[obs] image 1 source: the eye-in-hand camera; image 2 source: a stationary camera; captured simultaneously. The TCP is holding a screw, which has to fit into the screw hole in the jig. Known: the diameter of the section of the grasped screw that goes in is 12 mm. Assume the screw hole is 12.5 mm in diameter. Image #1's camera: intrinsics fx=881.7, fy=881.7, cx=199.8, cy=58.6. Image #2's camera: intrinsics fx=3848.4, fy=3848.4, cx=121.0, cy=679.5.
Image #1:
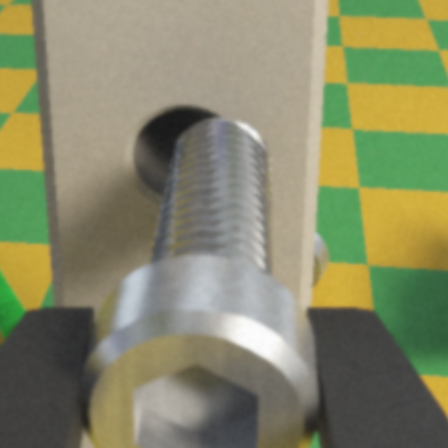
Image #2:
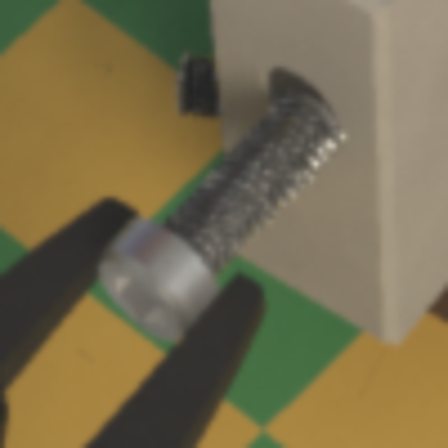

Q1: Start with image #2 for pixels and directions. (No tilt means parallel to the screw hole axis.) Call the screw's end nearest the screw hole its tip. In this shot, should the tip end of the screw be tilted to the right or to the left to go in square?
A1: It should be tilted to the left.
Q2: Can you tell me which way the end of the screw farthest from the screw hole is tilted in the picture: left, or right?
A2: Left
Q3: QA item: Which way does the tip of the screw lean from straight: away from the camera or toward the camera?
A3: The tip leans 2° toward the camera.
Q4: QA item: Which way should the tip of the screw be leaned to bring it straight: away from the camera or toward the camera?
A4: The tip should be leaned 2° away from the camera.
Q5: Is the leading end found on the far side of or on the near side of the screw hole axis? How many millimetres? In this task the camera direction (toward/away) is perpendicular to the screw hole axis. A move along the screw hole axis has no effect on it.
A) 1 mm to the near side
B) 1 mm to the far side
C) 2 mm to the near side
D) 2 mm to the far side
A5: C
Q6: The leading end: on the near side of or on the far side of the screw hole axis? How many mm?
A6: 2 mm to the near side
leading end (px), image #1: (221, 160)
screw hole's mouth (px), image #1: (183, 159)
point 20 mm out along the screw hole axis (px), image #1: (180, 255)
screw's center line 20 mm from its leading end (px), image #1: (211, 259)
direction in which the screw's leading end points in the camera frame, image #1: [0.07, -0.37, 0.93]
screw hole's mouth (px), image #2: (297, 100)
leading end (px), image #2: (315, 119)
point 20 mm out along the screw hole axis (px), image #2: (219, 192)
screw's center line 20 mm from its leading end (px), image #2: (230, 207)
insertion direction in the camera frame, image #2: [0.60, -0.74, 0.30]
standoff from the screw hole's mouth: 1 mm
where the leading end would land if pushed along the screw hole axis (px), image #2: (321, 112)
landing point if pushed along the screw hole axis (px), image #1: (220, 155)
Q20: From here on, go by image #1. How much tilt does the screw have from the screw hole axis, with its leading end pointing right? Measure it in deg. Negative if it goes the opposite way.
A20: 4
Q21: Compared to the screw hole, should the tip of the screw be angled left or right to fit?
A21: Left.
